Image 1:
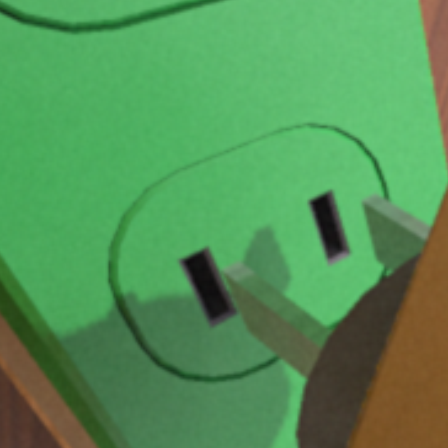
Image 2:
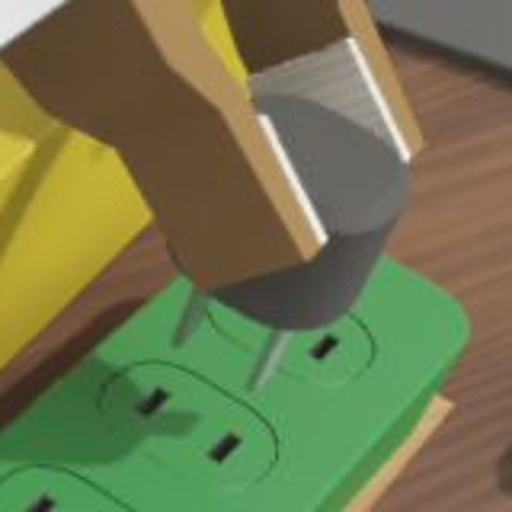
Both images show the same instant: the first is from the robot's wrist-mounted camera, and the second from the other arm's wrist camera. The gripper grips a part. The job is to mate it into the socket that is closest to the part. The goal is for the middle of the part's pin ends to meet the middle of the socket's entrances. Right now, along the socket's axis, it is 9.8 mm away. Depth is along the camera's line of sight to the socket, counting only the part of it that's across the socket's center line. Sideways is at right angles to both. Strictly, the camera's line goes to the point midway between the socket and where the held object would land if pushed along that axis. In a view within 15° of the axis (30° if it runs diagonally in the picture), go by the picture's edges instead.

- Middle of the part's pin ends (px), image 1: (310, 259)
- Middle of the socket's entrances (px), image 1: (273, 257)
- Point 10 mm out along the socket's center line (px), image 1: (335, 299)
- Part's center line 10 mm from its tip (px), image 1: (386, 312)
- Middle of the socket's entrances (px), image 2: (188, 424)
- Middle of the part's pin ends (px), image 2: (220, 359)
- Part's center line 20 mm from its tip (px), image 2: (264, 261)
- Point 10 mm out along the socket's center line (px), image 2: (210, 376)
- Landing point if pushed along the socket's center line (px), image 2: (198, 406)
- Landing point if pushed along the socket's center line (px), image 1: (247, 217)

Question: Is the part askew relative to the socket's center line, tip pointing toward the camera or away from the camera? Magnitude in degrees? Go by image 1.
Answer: 2° toward

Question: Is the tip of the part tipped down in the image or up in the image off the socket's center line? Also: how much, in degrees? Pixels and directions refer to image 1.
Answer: 1° up

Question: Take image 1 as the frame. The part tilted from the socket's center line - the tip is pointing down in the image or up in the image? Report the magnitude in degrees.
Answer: 1° up

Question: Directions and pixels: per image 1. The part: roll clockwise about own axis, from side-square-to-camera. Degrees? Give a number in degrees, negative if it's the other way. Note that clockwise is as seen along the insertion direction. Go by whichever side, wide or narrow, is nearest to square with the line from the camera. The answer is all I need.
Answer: 30

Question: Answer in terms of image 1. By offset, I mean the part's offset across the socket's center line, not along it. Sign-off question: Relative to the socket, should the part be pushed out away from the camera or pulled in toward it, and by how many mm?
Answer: Out away from the camera, 4.4 mm

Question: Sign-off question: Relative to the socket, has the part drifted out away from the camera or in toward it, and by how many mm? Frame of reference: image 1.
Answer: In toward the camera, 4.4 mm
